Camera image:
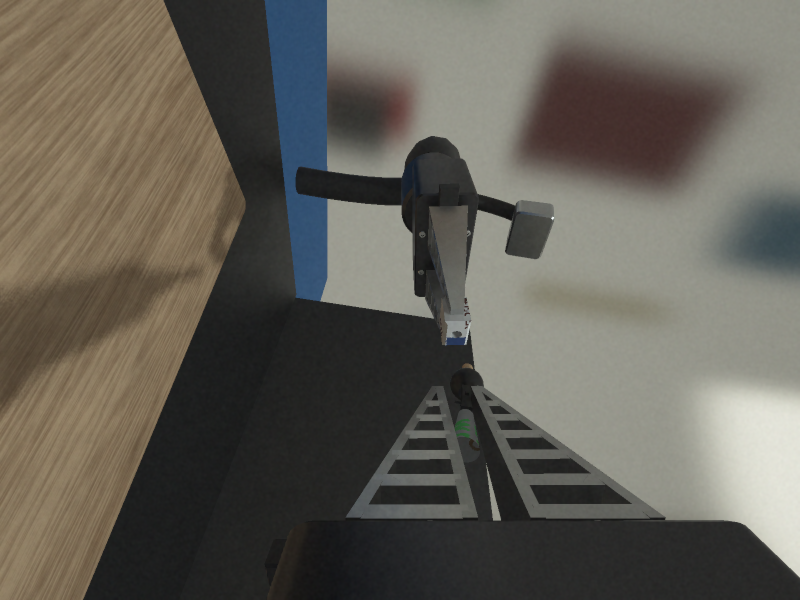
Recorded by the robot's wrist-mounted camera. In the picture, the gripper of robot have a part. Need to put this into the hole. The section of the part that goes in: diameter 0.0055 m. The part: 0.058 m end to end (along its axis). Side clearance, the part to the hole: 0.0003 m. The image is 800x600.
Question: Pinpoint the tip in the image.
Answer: (467, 368)
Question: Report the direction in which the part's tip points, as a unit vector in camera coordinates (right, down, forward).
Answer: [0.21, -0.26, 0.94]
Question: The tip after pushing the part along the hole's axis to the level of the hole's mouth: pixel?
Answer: (461, 332)
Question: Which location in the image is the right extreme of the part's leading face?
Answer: (472, 367)
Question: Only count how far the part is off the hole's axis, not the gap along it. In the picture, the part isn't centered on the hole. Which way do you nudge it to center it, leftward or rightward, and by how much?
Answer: Leftward, 3 mm
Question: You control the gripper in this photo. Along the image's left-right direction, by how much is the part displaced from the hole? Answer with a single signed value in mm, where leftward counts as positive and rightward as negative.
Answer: -3 mm
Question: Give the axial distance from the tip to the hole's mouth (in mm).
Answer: 23 mm
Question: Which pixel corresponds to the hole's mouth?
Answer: (456, 334)
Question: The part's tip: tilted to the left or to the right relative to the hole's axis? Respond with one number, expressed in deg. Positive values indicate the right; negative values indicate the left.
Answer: 6
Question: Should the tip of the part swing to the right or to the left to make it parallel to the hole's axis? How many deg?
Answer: left, 6°
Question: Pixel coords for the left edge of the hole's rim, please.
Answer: (450, 335)
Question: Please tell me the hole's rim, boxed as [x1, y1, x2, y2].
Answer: [450, 331, 461, 338]
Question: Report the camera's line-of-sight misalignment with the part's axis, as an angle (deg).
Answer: 27°
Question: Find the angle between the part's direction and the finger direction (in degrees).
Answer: 12°
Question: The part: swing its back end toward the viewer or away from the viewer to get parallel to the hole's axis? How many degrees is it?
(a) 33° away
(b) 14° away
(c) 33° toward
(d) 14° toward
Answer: a
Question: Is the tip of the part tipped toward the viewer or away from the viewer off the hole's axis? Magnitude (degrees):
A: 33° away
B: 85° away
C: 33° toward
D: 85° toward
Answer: A
